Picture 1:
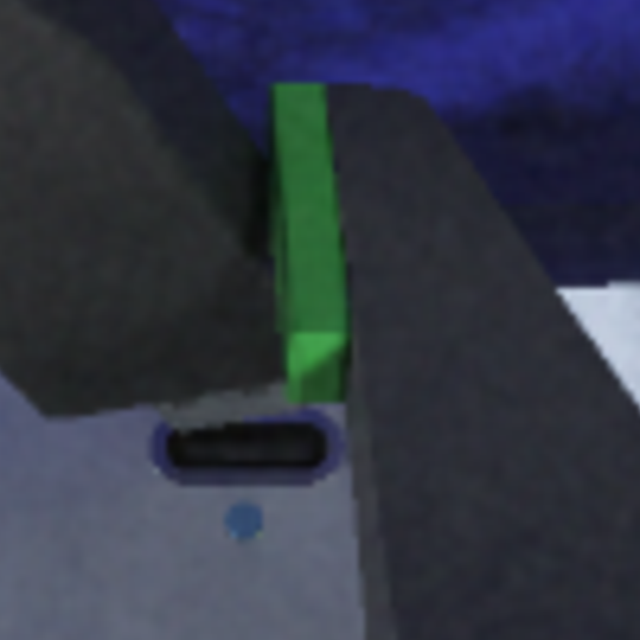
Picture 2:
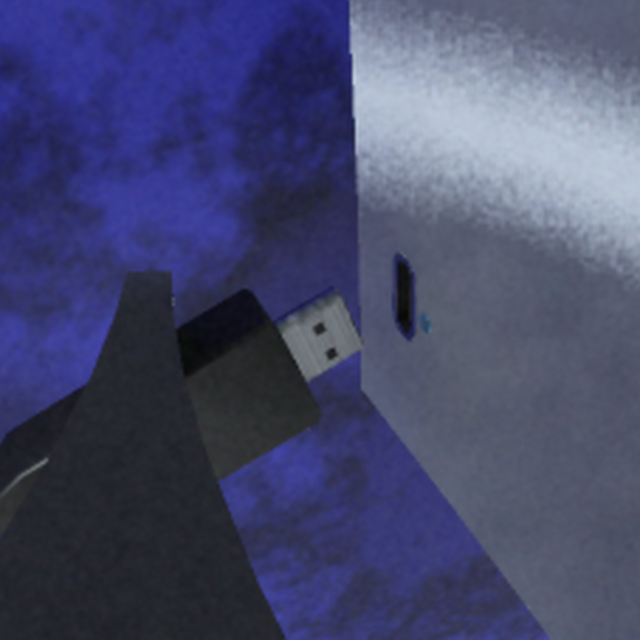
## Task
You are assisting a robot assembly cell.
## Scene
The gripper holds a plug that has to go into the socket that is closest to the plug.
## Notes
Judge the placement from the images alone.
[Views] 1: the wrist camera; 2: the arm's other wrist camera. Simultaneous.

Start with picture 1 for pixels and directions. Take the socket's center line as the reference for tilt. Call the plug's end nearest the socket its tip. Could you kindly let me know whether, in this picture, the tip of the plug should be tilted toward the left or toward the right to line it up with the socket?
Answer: The tip should be tilted toward the left.

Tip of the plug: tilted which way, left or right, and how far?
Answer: 17° to the right

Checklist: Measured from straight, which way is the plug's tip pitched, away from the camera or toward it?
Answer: The tip is pitched 6° toward the camera.

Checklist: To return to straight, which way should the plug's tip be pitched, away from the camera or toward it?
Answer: The tip should be pitched 6° away from the camera.

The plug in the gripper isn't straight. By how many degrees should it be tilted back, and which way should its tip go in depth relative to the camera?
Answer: 6°, tip away from the camera
